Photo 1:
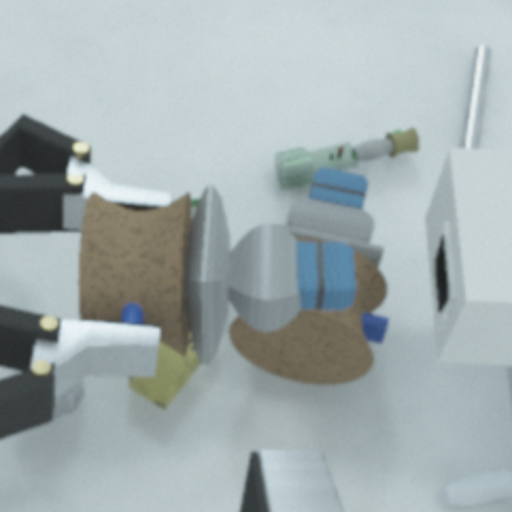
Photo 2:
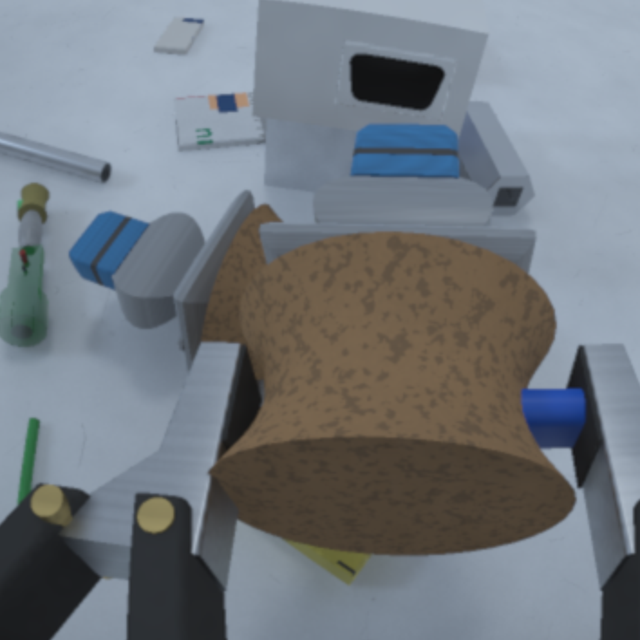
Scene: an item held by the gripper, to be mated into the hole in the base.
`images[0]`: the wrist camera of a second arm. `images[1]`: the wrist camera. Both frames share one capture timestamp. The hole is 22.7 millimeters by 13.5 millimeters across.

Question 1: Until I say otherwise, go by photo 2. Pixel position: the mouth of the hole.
[394, 83]

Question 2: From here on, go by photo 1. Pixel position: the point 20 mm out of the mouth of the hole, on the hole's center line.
[370, 273]

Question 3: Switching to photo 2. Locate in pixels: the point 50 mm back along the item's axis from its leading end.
[396, 349]

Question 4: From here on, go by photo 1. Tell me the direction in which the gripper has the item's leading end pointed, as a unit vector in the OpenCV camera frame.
[0.99, 0.03, -0.14]

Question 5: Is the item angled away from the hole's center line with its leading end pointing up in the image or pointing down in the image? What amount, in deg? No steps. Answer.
Up, 1°

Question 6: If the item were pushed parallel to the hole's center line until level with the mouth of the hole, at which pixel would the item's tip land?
[444, 282]

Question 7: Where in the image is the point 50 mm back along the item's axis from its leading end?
[179, 274]

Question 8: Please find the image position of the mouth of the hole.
[441, 276]

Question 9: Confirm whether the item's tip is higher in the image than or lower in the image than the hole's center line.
Lower

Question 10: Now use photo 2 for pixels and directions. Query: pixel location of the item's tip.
[407, 141]

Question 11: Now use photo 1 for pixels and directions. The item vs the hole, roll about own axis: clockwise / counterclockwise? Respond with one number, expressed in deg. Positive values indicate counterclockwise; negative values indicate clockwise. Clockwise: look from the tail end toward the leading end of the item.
10

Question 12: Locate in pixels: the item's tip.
[352, 278]

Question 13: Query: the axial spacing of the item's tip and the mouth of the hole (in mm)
25.5 mm

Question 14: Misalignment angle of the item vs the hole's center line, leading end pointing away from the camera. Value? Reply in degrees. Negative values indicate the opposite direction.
-2

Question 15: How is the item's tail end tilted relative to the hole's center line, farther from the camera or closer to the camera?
Farther

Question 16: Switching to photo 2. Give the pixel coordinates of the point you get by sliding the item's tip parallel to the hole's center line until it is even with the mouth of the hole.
[410, 78]

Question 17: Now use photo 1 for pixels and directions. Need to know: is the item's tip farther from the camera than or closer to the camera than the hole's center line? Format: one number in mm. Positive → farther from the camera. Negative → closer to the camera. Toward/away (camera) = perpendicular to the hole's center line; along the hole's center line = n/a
-3.7

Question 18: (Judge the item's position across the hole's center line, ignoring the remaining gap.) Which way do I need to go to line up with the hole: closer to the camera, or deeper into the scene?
Deeper into the scene.

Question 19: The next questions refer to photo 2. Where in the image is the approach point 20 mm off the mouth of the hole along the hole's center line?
[390, 131]

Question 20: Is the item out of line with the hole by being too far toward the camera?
Yes

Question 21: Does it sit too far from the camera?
No.
